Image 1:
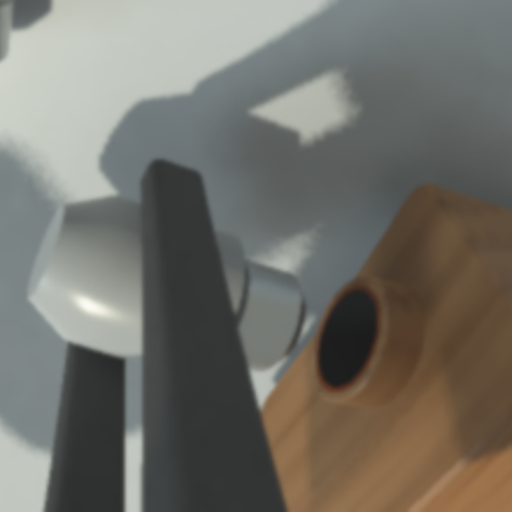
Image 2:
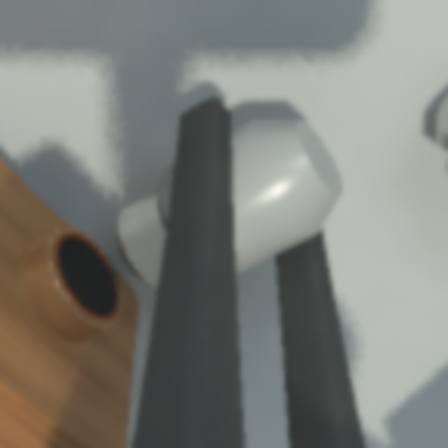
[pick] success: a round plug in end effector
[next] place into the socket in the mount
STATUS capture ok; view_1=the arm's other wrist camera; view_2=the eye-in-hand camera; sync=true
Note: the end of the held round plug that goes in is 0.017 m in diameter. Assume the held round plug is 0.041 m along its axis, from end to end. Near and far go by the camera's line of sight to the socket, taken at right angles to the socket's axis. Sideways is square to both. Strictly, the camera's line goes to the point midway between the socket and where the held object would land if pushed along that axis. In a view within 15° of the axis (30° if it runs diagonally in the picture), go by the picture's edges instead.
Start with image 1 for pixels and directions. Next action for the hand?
It's lined up and straight, so slide it straight in.
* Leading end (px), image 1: (285, 325)
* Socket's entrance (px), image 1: (346, 338)
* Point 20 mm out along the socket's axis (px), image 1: (241, 312)
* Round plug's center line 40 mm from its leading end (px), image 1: (49, 252)
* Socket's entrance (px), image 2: (88, 276)
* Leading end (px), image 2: (136, 253)
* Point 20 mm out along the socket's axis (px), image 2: (170, 235)
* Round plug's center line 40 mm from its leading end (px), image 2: (317, 159)
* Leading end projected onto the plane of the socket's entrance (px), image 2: (88, 277)
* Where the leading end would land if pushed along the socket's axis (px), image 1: (346, 338)
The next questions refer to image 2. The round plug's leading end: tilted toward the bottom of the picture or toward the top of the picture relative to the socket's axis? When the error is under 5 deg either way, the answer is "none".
none
